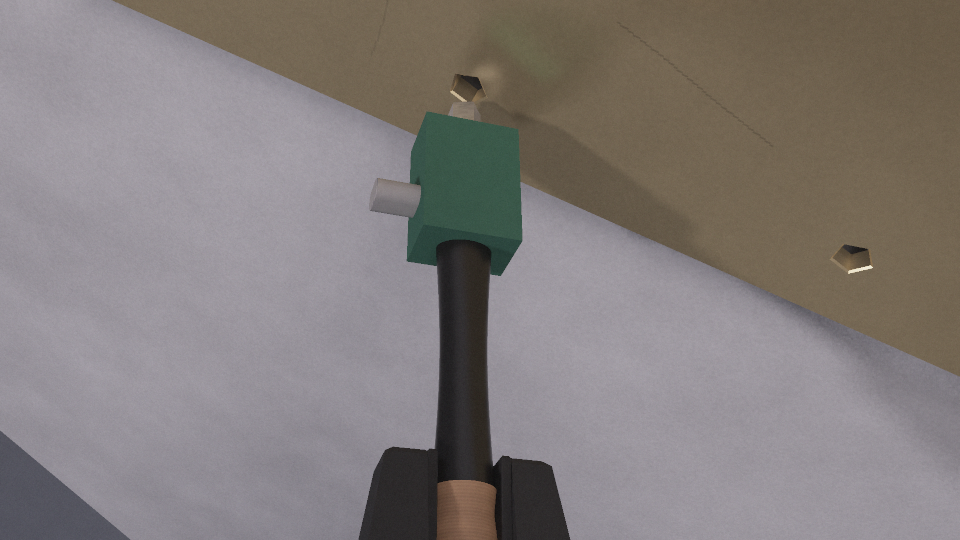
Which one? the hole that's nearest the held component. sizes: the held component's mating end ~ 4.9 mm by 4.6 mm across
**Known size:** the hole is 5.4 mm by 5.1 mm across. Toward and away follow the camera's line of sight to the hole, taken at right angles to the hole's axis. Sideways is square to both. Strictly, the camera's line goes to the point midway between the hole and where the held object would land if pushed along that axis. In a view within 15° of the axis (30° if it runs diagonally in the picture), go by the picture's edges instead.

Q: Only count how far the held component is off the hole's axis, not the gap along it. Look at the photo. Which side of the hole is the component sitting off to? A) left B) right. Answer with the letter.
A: B
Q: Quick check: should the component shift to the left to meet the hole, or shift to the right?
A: It should shift to the left.
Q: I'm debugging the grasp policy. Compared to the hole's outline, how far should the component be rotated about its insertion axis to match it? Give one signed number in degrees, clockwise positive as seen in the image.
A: -5°
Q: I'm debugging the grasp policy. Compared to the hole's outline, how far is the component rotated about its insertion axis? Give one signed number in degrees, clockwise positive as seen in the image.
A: 5°
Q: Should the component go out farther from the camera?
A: No
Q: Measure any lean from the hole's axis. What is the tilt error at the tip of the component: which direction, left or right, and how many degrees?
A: Left, 22°
